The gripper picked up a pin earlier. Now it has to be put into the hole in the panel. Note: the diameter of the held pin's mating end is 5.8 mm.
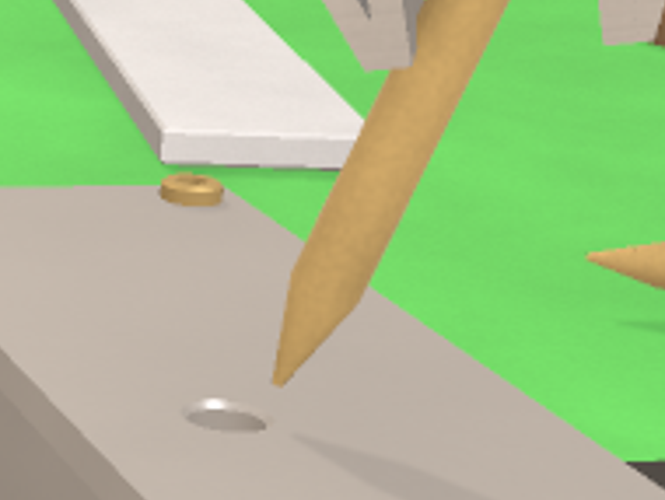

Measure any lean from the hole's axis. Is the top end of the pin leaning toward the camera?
No
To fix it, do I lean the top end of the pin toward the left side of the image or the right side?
Left side
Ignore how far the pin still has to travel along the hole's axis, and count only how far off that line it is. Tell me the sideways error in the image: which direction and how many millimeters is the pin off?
Right, 3.6 mm
